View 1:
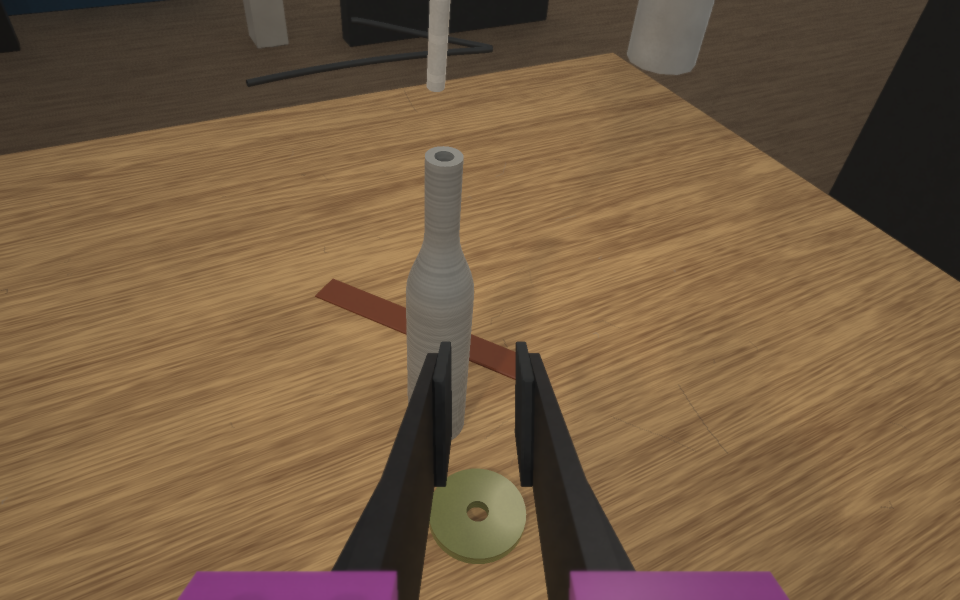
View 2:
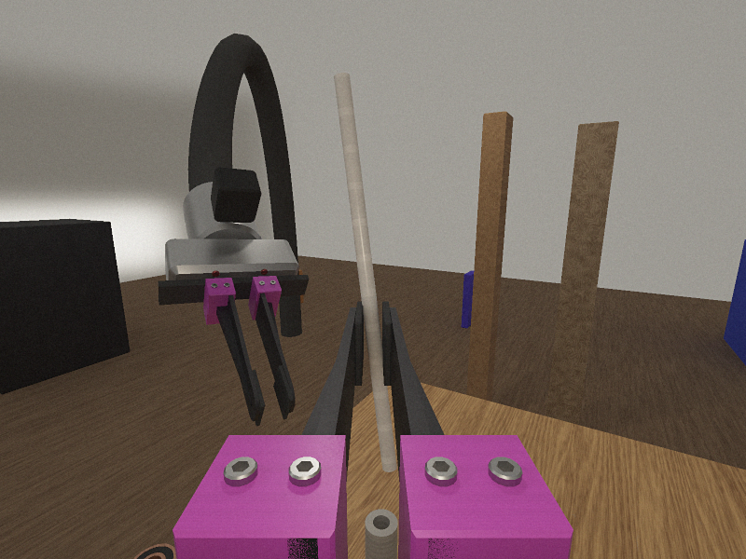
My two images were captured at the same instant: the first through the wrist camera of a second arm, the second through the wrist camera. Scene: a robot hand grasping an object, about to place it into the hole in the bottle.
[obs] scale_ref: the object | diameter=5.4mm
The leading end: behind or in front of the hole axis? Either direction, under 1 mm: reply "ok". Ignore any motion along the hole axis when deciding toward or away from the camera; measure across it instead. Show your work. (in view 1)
View 1: leading end at [435, 86], hole at [444, 156]
View 2: leading end at [389, 467], hole at [381, 522]
Let g be the gap along the axis, d the offset away from view 1's camera, and s the offset to the right in view 1
s ≈ -3.1 mm
In view 1 it looks 20.1 mm out along the axis: 0.86 g + 0.51 d = 20.1
In view 2 it looks 17.1 mm out along the axis: 0.7 g - 0.58 d - 0.4 s = 17.1
Solving: g = 23.1 mm, d = 0.5 mm
Final answer: ok
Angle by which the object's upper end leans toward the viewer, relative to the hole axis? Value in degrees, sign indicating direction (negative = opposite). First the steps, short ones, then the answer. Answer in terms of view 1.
If it were straight, the object would be seen about 65° from end-on
It's seen about 55° from end-on
Its upper end leans 65 - 55 = 10° toward the viewer, so its leading end points away from the viewer
Final answer: 10
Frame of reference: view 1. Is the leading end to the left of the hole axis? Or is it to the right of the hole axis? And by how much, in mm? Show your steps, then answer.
Leading end at [435, 86], hole at [444, 156]
Gap along the axis ≈ 23.0 mm
Pushed straight in, it lands at [434, 154]
Its miss has a component of 9.8 px to the left
Scale that way ≈ 3.12 px/mm
Offset = 9.8 / 3.12 = 3.1 mm
Final answer: Left, 3.1 mm
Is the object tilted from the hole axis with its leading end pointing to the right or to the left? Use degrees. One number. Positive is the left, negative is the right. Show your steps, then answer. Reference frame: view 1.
Leading end at [435, 86]
20 mm back along its center line: [438, 23]
If it were straight, that would be at [437, 17]
The difference has a component of 2.1 px to the right
At about 3.66 px/mm, that's 2.1 / 3.66 = 0.6 mm
Its upper end leans asin(0.6 / 20) = 2° that way, so its leading end points to the left
Final answer: 2
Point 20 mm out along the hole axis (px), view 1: [446, 97]
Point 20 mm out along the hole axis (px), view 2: [381, 477]
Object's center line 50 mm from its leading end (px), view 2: [373, 336]
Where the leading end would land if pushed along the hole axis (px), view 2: [389, 519]
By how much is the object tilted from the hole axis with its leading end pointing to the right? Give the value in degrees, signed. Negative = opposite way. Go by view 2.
7
